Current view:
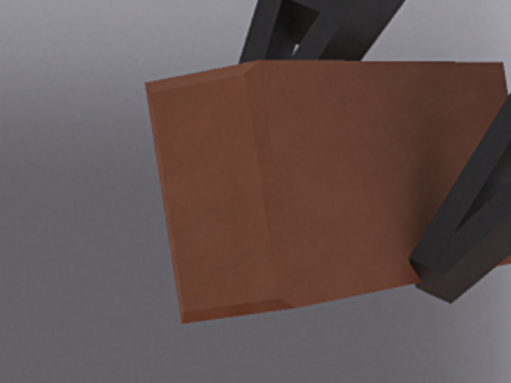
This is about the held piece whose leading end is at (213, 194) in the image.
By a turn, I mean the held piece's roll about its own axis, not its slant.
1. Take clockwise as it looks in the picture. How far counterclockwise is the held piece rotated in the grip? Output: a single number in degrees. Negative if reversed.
31
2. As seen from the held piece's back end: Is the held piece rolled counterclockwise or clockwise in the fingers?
Clockwise
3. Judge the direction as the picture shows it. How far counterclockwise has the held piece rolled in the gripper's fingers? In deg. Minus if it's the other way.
31
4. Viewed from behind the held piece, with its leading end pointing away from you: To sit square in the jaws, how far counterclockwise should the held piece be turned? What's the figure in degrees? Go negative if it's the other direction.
31
